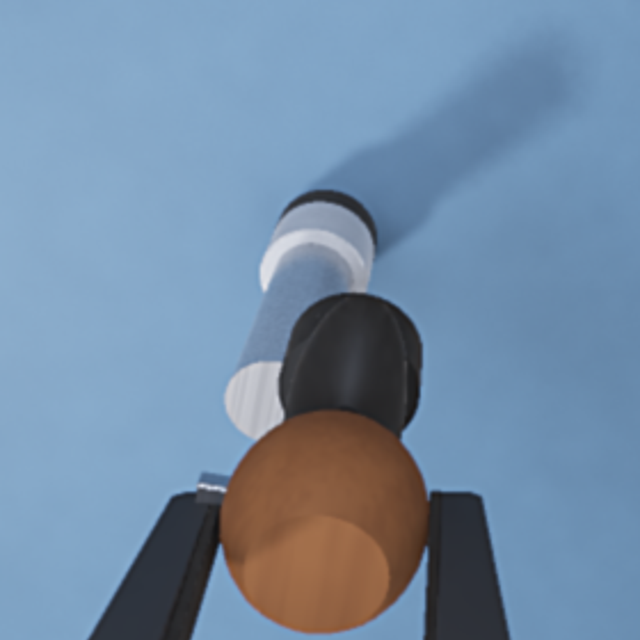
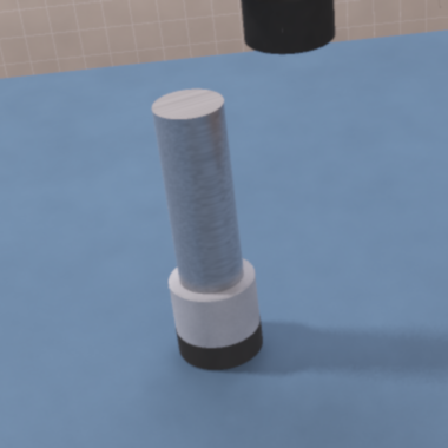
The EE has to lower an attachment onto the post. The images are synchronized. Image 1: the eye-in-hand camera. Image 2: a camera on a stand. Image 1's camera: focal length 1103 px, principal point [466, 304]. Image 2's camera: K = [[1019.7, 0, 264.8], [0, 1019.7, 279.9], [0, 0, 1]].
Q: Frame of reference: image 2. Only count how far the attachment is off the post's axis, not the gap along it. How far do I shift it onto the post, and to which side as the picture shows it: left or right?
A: 31.6 mm to the left
